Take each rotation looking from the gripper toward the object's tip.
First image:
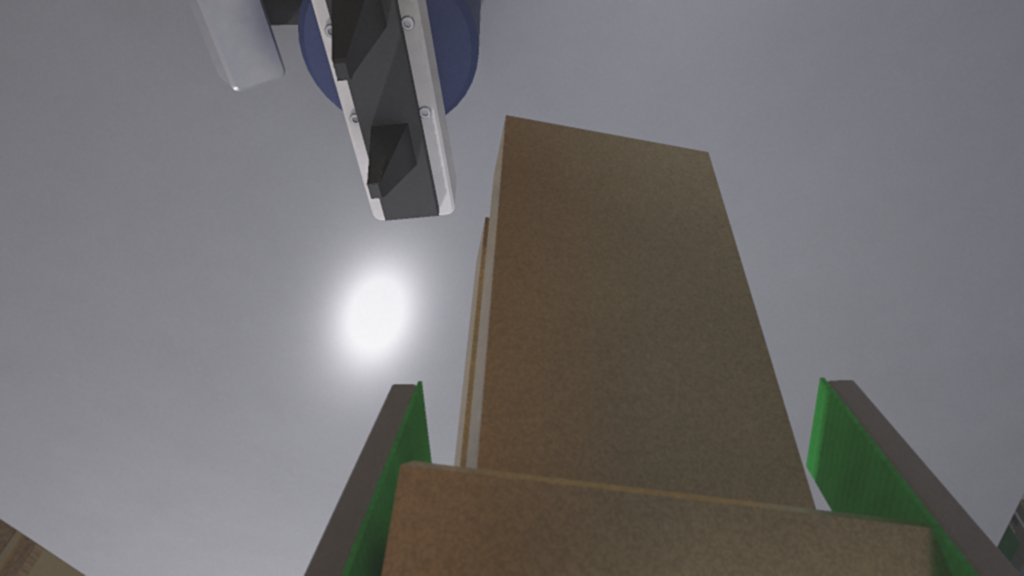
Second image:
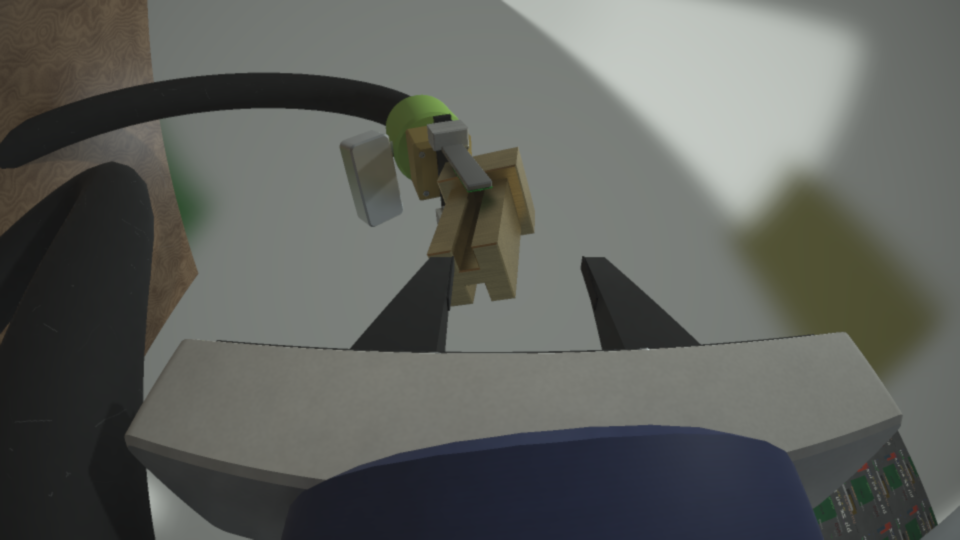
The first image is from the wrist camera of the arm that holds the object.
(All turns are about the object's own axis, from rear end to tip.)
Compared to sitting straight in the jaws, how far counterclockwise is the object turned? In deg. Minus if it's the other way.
-15
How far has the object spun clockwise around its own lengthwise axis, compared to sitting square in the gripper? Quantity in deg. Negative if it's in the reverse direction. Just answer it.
15
